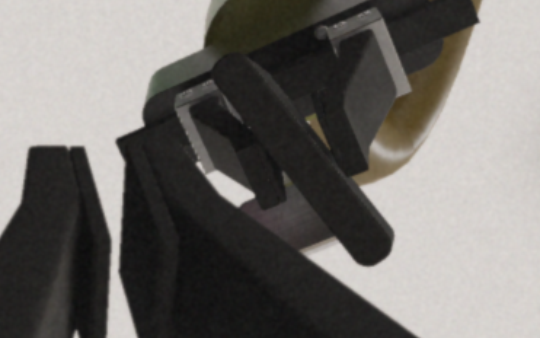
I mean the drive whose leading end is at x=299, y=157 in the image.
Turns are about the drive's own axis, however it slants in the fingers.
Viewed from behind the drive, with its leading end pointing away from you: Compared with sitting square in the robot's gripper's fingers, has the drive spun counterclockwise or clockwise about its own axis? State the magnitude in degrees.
Clockwise, 16°
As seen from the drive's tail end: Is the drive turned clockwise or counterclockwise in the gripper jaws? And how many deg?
Clockwise, 16°
